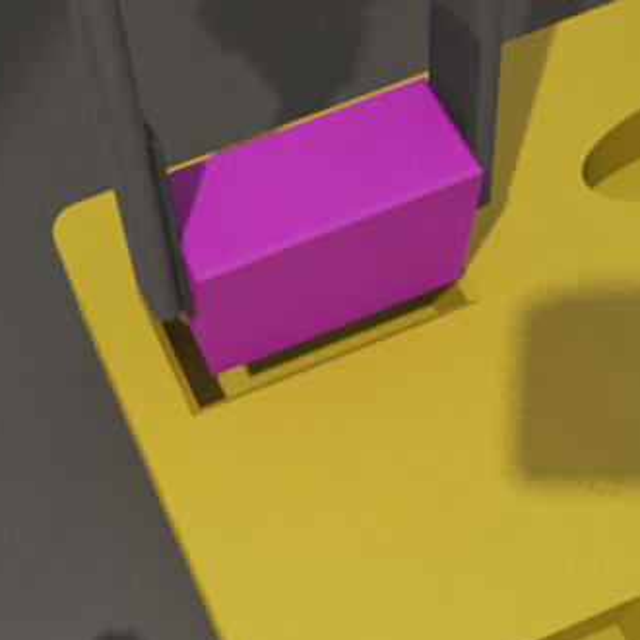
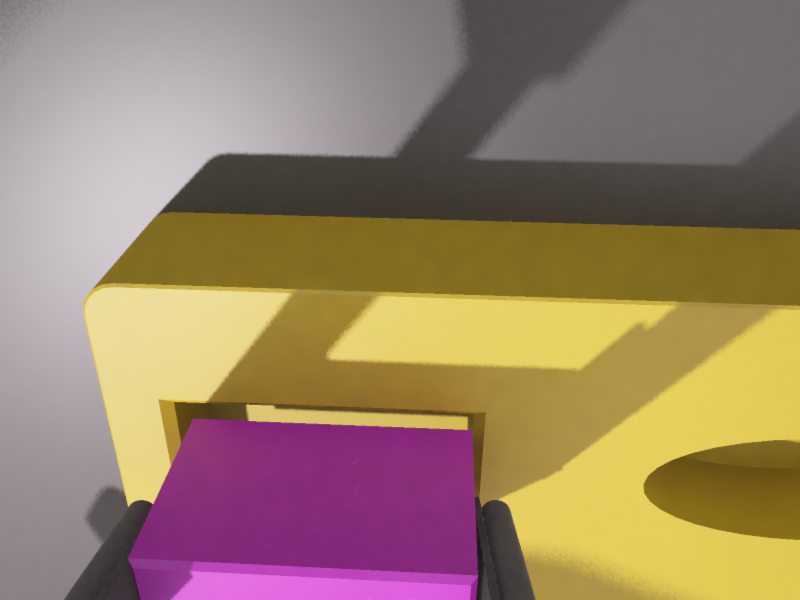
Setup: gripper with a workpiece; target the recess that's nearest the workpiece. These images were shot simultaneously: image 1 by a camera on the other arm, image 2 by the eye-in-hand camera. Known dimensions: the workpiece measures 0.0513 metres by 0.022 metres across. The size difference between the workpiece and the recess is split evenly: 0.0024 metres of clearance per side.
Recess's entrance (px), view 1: (307, 293)
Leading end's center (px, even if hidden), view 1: (314, 284)
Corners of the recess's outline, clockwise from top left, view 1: (147, 291), (407, 190), (469, 295), (198, 404)
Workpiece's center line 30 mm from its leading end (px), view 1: (314, 189)
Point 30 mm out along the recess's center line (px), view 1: (306, 199)
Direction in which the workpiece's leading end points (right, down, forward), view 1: [0.04, 0.39, 0.92]
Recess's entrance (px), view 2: (324, 470)
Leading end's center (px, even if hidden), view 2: (334, 466)
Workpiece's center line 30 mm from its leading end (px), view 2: (309, 597)
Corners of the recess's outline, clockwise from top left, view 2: (170, 408), (474, 420), (466, 527), (189, 514)
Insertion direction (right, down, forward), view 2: [0.06, -0.49, 0.87]
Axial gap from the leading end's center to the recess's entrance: 0 mm
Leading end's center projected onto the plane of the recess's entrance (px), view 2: (334, 465)
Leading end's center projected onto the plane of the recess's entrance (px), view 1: (314, 284)
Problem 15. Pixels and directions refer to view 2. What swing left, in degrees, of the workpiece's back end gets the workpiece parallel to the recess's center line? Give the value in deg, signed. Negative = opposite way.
0
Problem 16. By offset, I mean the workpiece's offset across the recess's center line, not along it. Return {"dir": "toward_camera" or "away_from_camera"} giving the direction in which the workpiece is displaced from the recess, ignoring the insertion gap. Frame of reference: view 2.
{"dir": "toward_camera"}
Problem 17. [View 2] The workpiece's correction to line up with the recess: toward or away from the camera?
Away
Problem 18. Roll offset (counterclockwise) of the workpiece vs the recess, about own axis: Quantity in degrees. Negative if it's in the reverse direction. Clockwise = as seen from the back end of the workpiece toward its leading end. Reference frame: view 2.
0
